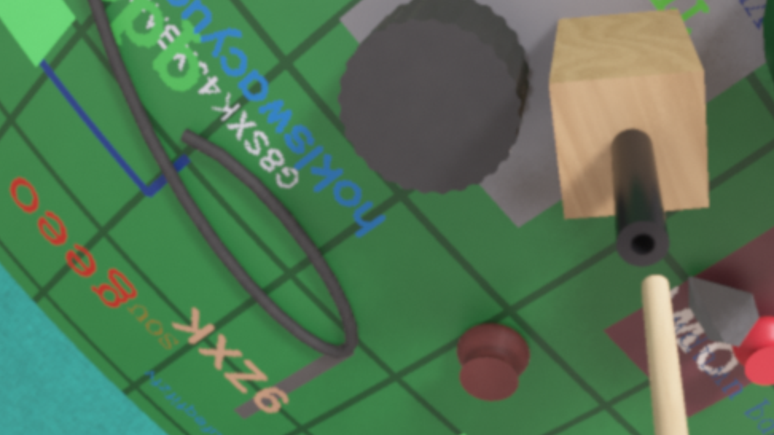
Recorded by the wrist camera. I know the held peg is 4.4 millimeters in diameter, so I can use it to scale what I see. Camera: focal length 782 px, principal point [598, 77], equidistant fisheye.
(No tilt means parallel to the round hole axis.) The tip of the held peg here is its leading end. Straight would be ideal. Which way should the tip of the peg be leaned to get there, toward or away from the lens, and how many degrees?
Away from the lens, 9°
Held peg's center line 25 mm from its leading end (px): [668, 406]
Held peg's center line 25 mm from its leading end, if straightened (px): [667, 386]
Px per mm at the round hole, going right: 5.4
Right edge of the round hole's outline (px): [655, 242]
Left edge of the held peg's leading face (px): [641, 286]
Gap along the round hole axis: 18 mm

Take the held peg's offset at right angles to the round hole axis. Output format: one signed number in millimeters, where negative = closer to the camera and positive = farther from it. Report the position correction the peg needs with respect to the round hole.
3

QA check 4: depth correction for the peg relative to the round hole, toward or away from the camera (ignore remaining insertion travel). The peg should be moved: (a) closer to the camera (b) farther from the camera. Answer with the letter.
b
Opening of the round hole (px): [642, 244]
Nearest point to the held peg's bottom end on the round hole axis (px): [649, 299]
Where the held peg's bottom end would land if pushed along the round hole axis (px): [647, 230]
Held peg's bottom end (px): [654, 285]
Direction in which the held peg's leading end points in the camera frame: [-0.02, -0.48, 0.88]
